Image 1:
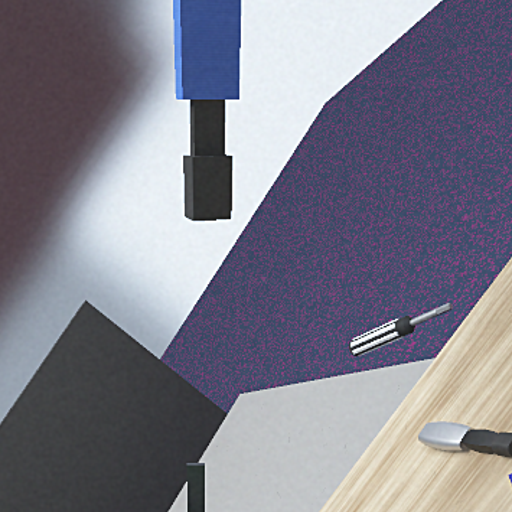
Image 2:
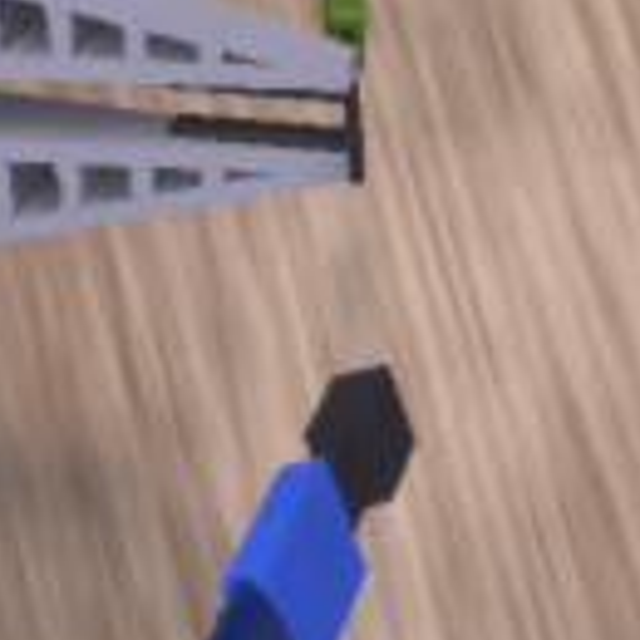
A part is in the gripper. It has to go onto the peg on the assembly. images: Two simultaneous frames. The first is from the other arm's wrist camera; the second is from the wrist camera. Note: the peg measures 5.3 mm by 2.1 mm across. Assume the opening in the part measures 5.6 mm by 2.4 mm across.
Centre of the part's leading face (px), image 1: [207, 218]
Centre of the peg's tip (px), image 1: [195, 463]
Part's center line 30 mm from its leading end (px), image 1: [207, 72]
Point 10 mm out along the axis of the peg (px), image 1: [195, 431]
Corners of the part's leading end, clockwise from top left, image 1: [184, 217], [221, 214], [232, 219], [193, 222]
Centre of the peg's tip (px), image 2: [356, 165]
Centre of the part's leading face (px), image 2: [374, 409]
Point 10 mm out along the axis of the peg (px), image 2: [359, 192]
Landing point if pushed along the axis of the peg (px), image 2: [356, 192]
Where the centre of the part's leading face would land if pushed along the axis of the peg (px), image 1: [208, 463]
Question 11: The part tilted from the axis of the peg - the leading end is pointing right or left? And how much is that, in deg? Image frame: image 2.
Right, 14°
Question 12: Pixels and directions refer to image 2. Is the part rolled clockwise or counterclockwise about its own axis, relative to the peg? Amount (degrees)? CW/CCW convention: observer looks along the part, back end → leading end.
Counterclockwise, 21°
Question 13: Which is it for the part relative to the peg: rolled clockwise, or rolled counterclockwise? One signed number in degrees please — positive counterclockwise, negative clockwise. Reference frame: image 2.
21
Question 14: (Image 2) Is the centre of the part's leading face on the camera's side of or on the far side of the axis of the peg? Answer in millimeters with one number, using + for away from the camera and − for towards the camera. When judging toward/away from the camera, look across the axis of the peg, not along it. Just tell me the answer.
3.8
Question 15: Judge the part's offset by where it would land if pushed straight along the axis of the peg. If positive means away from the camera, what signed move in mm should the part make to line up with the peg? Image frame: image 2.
-3.8 mm
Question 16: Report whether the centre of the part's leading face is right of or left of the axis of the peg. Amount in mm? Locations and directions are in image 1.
Right, 3.8 mm
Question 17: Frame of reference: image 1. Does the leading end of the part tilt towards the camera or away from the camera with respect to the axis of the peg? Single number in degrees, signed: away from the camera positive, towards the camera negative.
14
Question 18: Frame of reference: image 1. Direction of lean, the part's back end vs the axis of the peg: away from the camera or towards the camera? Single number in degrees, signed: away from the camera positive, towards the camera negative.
-14
